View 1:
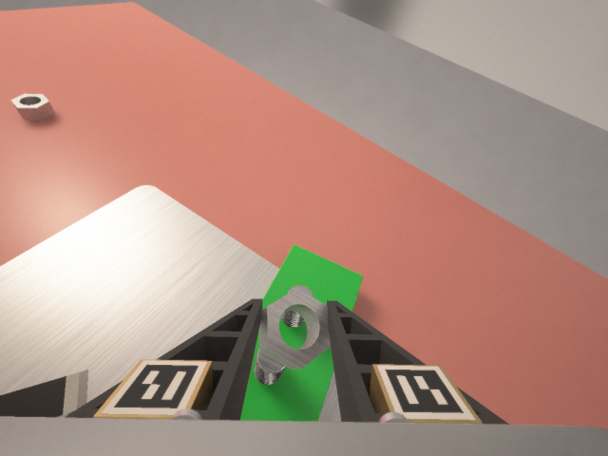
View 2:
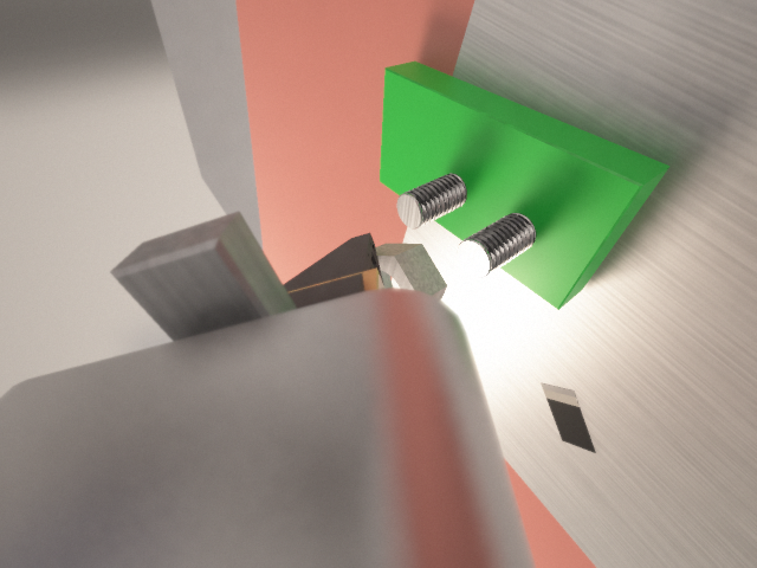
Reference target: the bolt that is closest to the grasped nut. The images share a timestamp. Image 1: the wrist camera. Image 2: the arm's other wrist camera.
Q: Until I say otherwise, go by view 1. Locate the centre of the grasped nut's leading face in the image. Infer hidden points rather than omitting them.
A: (289, 330)

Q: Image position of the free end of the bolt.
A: (273, 355)

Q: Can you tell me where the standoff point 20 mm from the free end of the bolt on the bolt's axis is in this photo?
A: (277, 342)

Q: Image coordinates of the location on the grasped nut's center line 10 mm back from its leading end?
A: (296, 327)

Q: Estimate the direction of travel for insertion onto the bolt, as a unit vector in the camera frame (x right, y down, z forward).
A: [-0.18, 0.62, 0.76]

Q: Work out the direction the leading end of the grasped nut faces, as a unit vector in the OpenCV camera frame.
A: [-0.35, 0.43, 0.83]

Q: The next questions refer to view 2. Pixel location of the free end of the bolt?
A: (472, 259)

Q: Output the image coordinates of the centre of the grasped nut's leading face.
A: (409, 281)

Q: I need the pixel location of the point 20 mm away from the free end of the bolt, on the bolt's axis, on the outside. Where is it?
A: (433, 283)

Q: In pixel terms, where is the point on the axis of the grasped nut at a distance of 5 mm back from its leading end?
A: (400, 286)

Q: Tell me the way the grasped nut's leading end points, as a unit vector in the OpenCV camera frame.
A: [0.67, -0.34, 0.66]

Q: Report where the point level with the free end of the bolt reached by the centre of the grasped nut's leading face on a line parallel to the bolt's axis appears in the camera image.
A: (465, 248)

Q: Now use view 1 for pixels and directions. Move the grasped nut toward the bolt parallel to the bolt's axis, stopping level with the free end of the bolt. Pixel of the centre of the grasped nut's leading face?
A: (281, 349)

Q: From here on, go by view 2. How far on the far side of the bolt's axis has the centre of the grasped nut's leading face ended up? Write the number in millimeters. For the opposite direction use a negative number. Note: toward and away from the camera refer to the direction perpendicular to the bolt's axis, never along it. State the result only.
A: 0.1

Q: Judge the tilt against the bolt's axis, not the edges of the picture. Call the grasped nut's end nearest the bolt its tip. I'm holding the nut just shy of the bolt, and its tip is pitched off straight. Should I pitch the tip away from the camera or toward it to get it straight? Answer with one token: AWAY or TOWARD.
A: TOWARD

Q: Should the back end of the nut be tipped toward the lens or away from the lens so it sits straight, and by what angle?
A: Away from the lens, 15.1°

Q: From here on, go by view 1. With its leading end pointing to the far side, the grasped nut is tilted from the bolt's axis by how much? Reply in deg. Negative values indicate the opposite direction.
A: 7.7

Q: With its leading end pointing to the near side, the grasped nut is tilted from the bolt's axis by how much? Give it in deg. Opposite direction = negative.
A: -7.7
